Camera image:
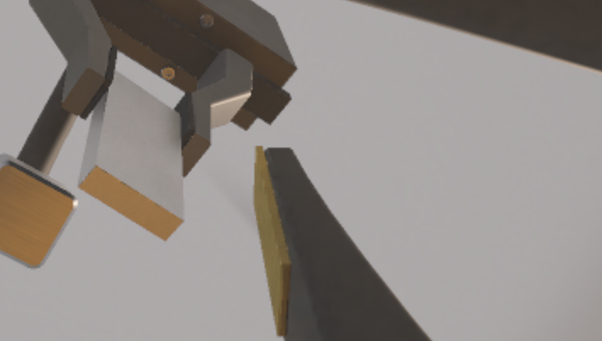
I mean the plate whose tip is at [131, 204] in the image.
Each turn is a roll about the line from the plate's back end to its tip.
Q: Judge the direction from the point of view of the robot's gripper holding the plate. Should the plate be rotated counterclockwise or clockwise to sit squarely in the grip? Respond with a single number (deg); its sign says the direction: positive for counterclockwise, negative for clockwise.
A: -3
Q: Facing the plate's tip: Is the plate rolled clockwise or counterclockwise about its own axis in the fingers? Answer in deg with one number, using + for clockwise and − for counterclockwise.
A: 3
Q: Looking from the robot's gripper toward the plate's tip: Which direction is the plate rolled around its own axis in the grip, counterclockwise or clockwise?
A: counterclockwise
